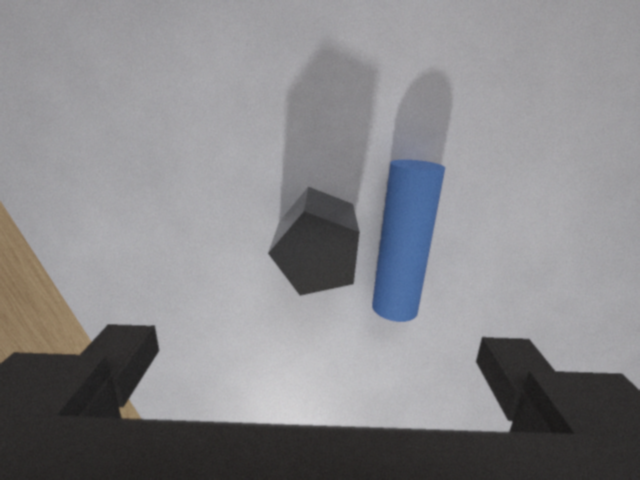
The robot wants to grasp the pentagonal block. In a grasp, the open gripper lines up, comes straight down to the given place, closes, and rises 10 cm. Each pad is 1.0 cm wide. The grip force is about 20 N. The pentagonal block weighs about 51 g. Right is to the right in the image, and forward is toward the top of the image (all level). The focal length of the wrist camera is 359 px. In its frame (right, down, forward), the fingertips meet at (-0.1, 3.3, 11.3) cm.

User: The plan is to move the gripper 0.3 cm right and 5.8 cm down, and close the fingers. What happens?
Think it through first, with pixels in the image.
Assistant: Open fingertips: (218, 259) and (436, 266)
Their height above the table: 4.7 cm
Way in: clear.
Between the pads: nothing. They close 0.4 cm short of it.
Answer: The fingers miss it, and close on air.
